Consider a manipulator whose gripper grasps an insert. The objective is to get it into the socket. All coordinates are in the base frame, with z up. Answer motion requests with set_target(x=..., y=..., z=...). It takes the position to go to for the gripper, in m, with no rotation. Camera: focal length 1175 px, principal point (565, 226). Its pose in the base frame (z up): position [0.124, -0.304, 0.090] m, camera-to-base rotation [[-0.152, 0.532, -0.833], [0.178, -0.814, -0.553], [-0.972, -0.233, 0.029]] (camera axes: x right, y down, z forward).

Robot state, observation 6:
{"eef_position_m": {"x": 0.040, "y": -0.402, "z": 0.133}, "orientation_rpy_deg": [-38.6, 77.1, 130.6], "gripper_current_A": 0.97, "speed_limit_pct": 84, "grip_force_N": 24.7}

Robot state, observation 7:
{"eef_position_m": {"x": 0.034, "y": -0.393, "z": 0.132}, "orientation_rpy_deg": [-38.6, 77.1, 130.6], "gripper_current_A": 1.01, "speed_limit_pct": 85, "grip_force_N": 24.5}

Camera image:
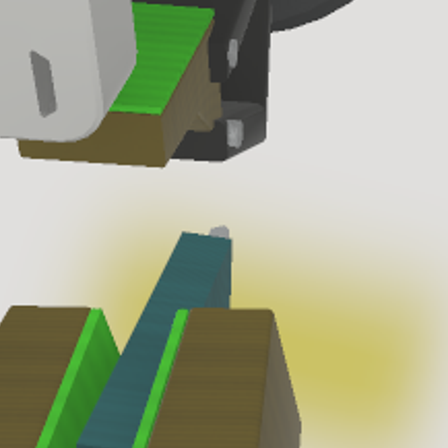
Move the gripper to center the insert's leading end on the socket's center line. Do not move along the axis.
set_target(x=0.038, y=-0.380, z=0.156)
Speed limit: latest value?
85%
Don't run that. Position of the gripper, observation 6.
{"x": 0.040, "y": -0.402, "z": 0.133}
